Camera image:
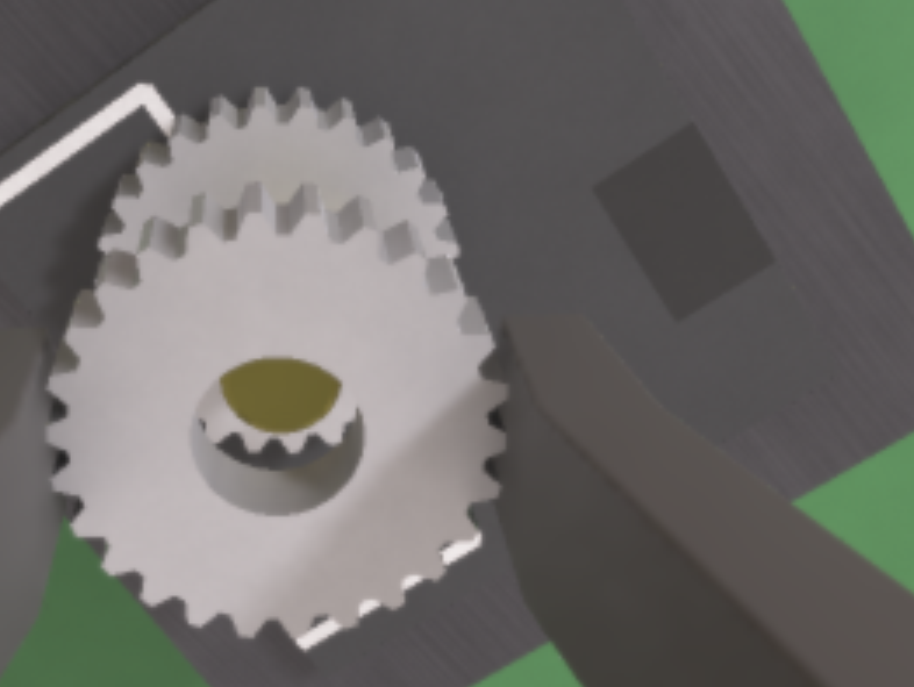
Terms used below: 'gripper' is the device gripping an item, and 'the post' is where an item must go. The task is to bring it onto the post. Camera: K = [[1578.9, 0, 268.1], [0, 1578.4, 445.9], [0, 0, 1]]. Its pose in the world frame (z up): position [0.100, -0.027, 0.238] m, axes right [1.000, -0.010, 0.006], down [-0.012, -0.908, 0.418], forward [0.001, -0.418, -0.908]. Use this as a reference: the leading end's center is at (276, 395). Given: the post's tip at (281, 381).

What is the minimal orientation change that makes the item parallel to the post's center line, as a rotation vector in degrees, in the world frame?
[0, 0, 0]
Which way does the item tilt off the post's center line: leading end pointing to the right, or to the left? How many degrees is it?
0°
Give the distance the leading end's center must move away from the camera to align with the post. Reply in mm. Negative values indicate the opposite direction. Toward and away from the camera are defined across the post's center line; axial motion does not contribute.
0.5
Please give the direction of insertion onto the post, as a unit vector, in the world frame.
[0.00, 0.00, -1.00]
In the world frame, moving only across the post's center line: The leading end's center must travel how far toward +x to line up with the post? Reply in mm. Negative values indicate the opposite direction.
0.5
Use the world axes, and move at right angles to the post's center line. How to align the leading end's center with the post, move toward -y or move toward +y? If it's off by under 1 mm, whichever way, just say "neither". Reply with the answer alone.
neither
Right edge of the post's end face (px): (333, 380)
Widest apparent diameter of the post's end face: 104 px
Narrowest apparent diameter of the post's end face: 95 px
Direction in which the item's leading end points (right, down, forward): [-0.01, -0.42, 0.91]
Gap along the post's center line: 4.4 mm
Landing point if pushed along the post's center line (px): (275, 376)
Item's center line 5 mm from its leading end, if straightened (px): (276, 419)
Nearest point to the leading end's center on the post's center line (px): (282, 401)
